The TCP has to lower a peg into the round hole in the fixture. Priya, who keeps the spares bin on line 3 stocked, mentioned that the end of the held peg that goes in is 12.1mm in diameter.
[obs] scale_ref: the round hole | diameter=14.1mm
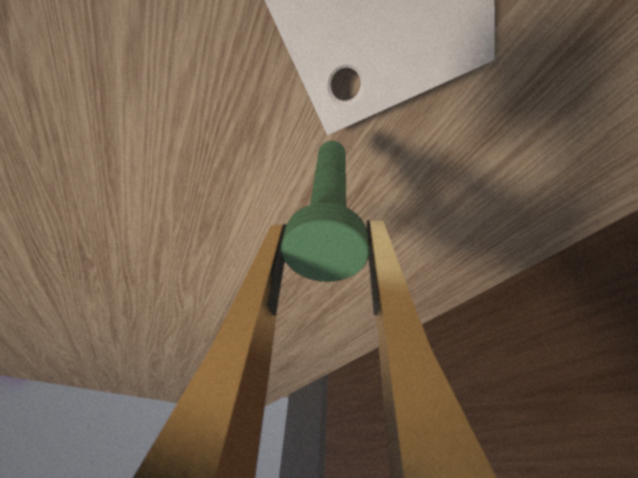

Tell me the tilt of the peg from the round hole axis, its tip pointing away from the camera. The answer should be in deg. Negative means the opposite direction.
+3
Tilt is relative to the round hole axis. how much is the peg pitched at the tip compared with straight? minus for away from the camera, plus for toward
-3°
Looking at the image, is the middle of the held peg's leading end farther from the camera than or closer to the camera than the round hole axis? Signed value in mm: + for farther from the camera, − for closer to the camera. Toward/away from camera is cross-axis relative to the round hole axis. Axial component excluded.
+17.9
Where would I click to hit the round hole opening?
(345, 86)
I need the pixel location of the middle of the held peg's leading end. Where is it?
(331, 154)
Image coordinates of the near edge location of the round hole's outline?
(346, 68)
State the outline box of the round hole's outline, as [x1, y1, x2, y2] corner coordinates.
[330, 68, 361, 102]
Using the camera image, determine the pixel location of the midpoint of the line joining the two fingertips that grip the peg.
(326, 227)
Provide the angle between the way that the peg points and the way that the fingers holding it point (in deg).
6°
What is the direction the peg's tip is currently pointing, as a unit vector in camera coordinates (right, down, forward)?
[0.06, -0.69, 0.72]
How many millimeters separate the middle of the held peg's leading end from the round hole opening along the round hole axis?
29.2 mm
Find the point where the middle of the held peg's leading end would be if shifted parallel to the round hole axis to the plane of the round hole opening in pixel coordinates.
(333, 125)
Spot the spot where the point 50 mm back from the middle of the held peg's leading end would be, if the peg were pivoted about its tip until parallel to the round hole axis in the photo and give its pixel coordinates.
(327, 235)
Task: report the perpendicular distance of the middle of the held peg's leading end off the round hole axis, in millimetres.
18.8 mm
